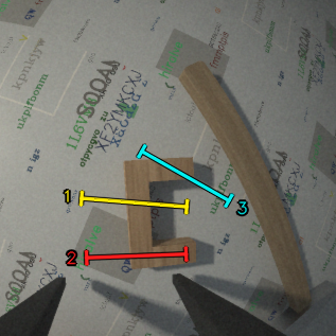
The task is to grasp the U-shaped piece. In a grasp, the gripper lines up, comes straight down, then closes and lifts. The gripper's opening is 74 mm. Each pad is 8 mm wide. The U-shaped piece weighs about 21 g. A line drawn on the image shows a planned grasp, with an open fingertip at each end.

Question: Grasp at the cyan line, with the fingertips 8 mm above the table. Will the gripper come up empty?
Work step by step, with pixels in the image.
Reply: Open fingertips: [141, 151] and [228, 200]
Way in: clear.
The fingers overlap it by 9 mm from their tips.
They meet a corner or a slope.
That's too steep for friction to hold.
Answer: Yes
